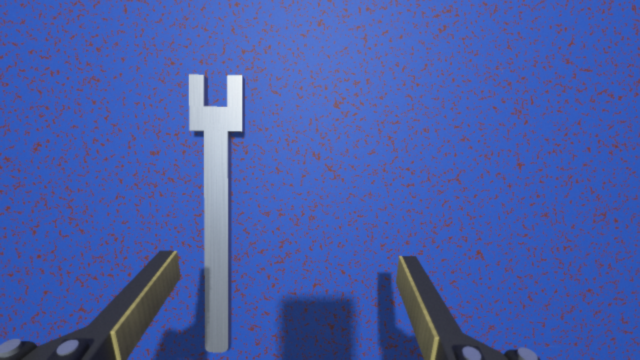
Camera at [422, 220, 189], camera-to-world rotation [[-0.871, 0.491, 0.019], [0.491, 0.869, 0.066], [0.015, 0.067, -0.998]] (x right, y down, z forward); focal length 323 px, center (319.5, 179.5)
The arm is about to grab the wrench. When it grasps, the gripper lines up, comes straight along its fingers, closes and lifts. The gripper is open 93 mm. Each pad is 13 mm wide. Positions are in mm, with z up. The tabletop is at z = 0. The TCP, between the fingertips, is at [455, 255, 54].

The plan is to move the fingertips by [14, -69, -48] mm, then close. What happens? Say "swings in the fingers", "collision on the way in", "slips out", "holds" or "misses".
holds
